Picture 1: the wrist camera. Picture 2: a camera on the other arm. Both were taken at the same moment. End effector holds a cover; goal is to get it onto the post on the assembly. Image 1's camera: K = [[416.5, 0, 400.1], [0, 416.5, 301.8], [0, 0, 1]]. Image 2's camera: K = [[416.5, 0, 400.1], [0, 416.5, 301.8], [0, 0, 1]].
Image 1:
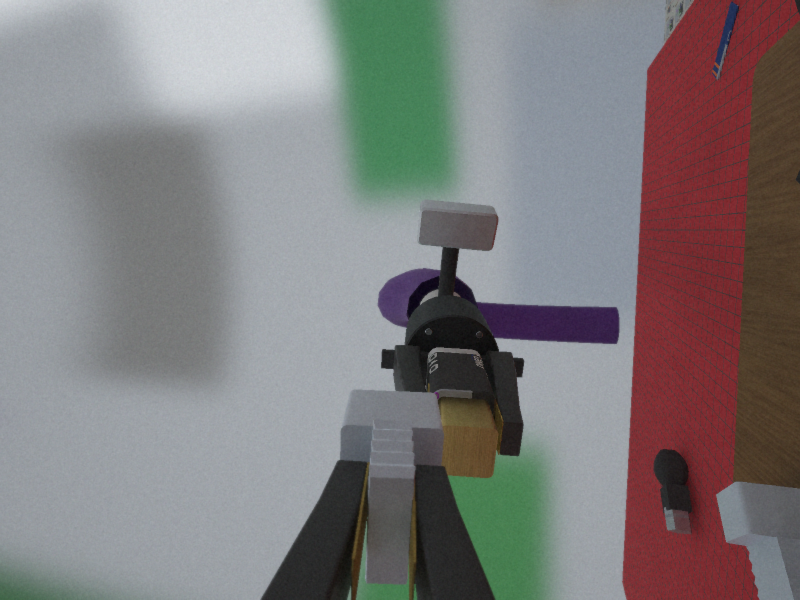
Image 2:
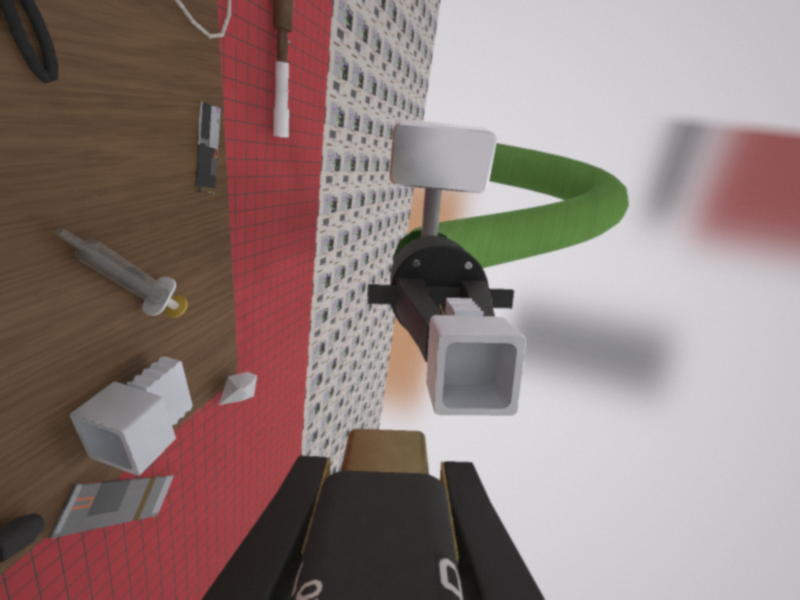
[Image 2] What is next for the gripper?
Swing the cover's tail end 3 degrees right, pivoting on its leading end. Shift the cover 37.8 mm left and 15.8 mm away from the camera. Then slide it straight on.

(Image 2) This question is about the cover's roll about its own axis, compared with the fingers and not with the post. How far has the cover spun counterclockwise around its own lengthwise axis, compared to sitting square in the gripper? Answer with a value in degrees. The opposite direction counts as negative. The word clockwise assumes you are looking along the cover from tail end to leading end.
0
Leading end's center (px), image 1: [391, 429]
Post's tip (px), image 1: [467, 452]
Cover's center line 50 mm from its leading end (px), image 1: [389, 531]
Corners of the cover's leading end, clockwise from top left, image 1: [349, 388], [437, 392], [431, 468], [347, 465]
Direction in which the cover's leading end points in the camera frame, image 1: [-0.01, -0.26, 0.97]
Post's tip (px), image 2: [385, 463]
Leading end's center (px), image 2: [479, 376]
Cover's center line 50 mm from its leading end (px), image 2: [455, 334]
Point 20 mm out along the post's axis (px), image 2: [387, 431]
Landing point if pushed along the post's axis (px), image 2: [492, 405]
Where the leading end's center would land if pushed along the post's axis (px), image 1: [394, 401]

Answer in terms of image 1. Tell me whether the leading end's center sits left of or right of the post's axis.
Left

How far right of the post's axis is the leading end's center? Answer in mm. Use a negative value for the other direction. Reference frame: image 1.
-31.1
